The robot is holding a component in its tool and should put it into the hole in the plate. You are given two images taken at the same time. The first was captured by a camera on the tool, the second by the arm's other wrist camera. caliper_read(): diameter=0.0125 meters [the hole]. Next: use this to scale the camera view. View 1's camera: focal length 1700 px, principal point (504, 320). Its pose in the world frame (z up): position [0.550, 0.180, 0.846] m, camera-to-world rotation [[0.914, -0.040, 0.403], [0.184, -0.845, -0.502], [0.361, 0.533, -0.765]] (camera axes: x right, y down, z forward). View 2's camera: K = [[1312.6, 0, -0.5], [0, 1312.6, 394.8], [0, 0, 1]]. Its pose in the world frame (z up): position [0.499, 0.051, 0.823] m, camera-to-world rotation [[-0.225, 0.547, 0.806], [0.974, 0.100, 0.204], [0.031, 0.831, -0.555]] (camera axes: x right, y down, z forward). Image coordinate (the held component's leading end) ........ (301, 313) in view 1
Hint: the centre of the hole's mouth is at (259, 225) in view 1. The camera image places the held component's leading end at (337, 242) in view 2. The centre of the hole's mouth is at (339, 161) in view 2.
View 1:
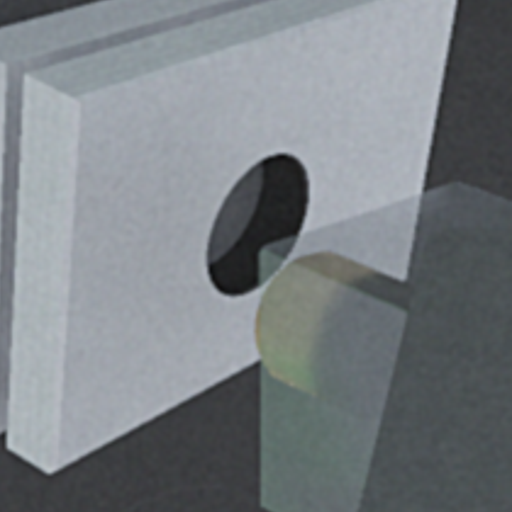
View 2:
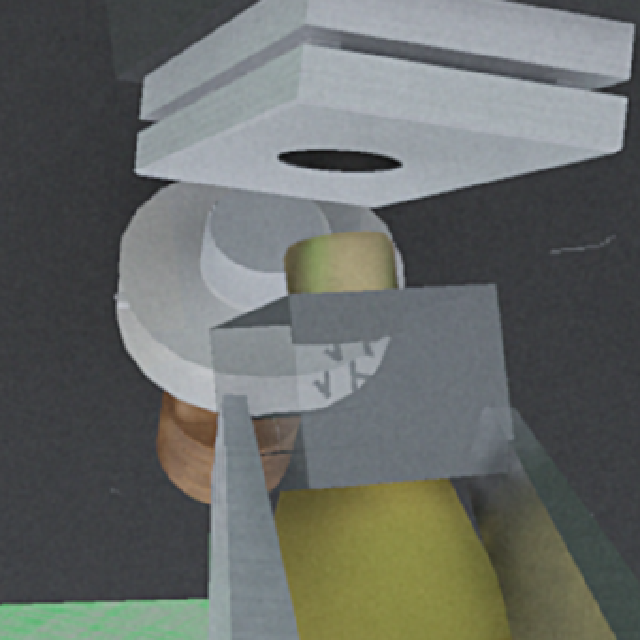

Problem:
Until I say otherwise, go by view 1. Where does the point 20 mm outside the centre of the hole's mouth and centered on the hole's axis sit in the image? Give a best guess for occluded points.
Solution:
(454, 325)
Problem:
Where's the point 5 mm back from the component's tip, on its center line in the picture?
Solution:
(345, 333)
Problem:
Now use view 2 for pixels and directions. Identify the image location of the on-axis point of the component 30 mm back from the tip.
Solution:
(368, 539)
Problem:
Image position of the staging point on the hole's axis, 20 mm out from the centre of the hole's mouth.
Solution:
(318, 349)
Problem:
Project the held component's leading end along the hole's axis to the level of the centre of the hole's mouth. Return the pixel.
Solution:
(346, 151)
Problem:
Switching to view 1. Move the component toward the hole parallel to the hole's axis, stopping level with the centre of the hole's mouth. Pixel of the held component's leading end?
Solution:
(212, 266)
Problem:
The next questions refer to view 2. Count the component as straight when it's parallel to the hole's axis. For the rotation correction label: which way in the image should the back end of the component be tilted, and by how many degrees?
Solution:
Left, 12°
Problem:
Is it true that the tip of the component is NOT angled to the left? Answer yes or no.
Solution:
no
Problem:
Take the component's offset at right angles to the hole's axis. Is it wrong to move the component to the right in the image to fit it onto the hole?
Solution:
Yes
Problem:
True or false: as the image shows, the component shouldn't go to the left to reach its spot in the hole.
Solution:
False
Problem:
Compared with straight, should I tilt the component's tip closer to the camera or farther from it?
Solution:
Closer to the camera.
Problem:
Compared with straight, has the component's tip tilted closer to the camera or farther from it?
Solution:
Farther from the camera.
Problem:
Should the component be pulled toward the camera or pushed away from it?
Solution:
pushed
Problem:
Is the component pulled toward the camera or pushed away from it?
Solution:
pulled
